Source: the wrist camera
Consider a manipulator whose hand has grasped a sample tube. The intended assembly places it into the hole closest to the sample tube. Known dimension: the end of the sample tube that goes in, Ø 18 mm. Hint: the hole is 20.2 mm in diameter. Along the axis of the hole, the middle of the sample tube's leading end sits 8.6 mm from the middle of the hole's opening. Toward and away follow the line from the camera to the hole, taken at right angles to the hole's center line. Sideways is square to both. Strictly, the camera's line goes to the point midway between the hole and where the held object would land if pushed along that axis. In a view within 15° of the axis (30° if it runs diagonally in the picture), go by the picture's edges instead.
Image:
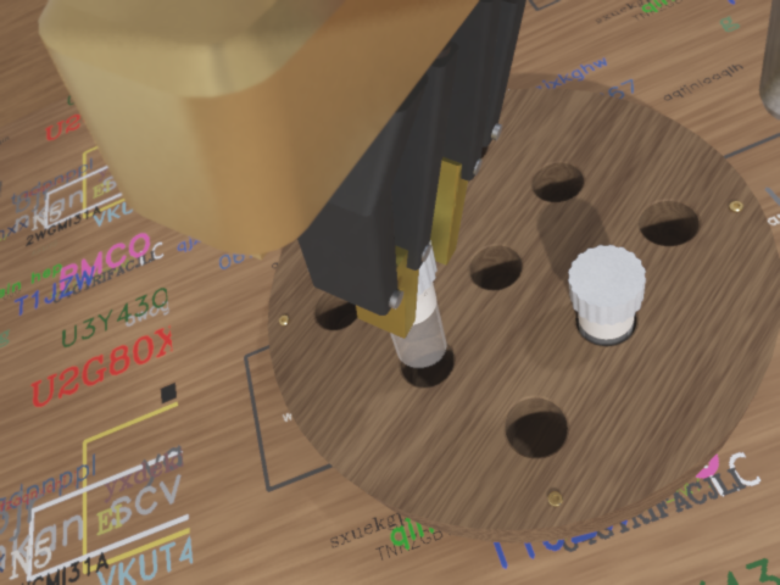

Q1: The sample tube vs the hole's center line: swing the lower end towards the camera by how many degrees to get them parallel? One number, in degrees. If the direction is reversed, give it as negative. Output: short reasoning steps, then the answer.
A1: Lower end at x=421, y=347
10 mm back along its center line: x=417, y=331
If it were straight, that would be at x=414, y=335
The difference has a component of 2.8 px further from the camera
At about 2.54 px/mm, that's 2.8 / 2.54 = 1.1 mm
Its back end leans asin(1.1 / 10) = 6° that way, so its lower end points nearer to the camera
Answer: -6
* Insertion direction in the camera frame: [0.28, 0.49, 0.83]
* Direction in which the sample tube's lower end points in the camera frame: [0.20, 0.63, 0.75]
